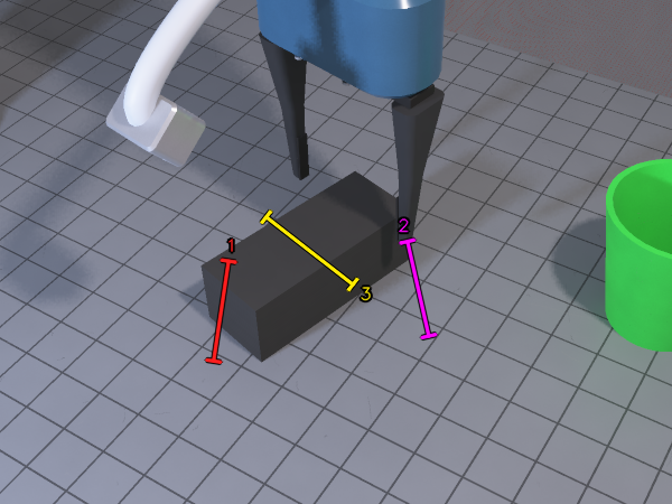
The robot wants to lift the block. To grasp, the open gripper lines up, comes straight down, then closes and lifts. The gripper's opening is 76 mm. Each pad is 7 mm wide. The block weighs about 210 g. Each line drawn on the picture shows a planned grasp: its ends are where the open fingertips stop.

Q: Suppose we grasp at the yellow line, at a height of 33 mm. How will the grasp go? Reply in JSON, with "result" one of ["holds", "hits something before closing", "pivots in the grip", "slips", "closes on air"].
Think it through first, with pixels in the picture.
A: Open fingertips: (266, 217) and (352, 284)
Way in: clear.
The fingers overlap it by 8 mm from their tips.
Width at the pads: 46 mm
Once gripped, the pads press on it head-on.
Weight: about 210 g
Center of mass: (310, 262), 2 mm horizontally from the middle of where it's gripped
The pads can hold that.
Answer: {"result": "holds"}
